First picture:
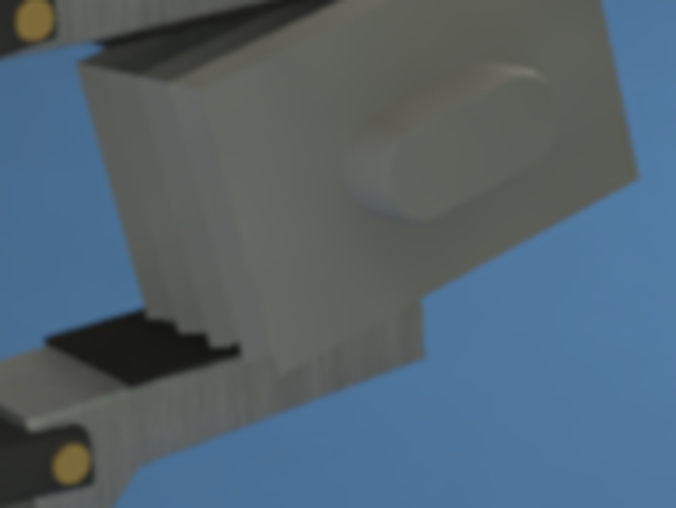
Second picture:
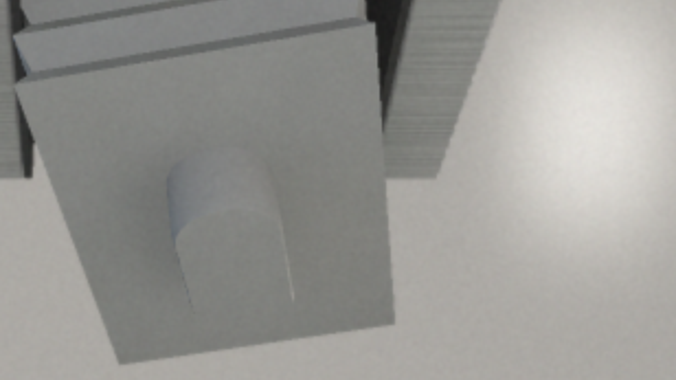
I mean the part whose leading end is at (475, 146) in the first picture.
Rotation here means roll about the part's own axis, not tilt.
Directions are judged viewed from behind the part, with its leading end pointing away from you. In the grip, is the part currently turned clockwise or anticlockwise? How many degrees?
clockwise, 11°
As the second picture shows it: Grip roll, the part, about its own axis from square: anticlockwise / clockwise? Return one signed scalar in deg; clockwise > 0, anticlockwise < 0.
-11
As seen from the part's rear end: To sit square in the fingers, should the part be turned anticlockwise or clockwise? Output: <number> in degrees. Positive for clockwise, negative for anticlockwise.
-11
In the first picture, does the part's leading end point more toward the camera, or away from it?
toward
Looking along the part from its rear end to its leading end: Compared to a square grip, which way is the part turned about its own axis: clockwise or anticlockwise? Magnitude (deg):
clockwise, 11°
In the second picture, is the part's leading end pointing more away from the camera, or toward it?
toward
